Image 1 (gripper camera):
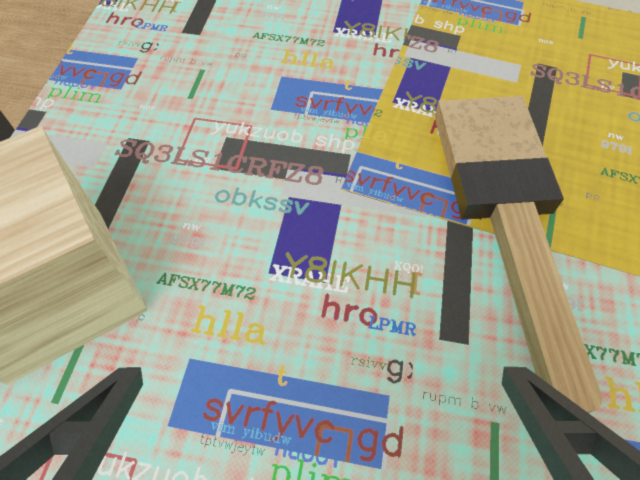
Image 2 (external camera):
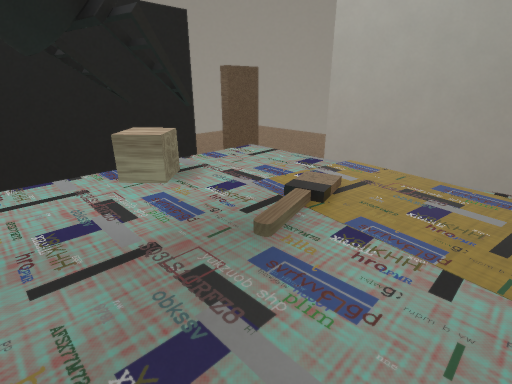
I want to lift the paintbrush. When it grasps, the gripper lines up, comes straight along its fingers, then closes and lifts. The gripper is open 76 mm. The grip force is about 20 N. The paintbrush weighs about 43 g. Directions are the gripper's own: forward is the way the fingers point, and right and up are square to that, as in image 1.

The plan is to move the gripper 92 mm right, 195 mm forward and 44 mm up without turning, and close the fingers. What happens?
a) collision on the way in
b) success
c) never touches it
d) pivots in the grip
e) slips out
c
